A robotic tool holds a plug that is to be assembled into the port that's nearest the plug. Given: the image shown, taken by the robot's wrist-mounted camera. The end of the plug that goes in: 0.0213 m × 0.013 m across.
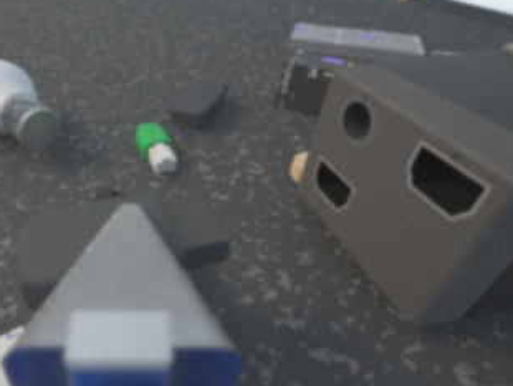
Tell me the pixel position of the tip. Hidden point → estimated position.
[212, 229]

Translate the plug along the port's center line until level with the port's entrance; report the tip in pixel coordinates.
[413, 197]

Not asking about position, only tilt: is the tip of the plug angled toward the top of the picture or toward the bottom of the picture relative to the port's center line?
Up

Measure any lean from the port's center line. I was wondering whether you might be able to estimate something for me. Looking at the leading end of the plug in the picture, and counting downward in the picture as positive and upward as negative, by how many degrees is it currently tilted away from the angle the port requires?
-3°

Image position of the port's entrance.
[440, 183]

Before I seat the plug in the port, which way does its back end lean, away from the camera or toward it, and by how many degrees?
Toward the camera, by 4 degrees.

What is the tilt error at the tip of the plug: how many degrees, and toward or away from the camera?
4° away from the camera

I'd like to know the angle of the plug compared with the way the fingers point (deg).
74°

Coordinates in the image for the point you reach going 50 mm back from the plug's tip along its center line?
[43, 265]

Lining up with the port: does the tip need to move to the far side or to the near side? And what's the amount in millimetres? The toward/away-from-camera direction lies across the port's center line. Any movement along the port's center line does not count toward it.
Near side, 10.9 mm

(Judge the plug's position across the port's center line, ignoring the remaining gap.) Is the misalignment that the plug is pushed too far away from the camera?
Yes
